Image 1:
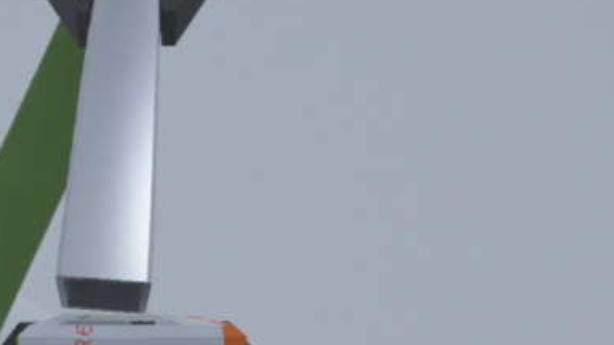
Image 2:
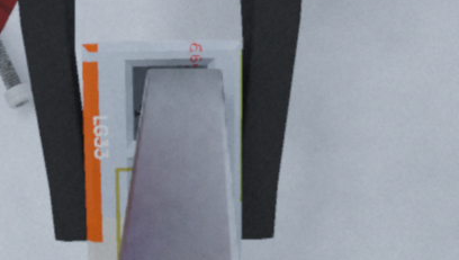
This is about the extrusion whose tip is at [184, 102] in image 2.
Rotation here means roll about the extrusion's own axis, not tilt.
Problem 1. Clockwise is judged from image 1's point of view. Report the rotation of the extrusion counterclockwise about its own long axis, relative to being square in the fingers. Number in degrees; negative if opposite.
-3
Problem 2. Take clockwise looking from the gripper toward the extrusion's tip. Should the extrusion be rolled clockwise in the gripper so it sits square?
Yes
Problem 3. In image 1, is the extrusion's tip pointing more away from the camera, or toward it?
Toward
